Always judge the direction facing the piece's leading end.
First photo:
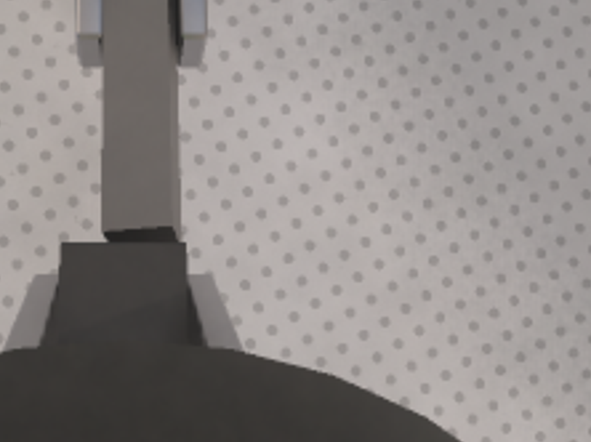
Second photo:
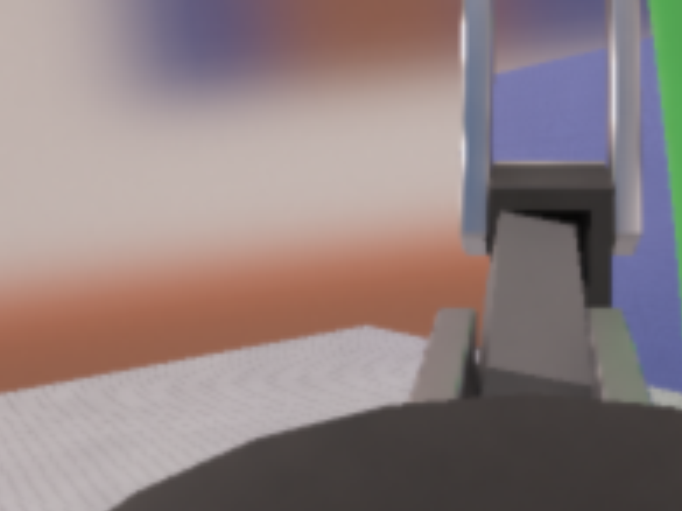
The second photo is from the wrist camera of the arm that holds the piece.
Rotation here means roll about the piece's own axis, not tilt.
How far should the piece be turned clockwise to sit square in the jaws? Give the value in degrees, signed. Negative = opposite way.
11
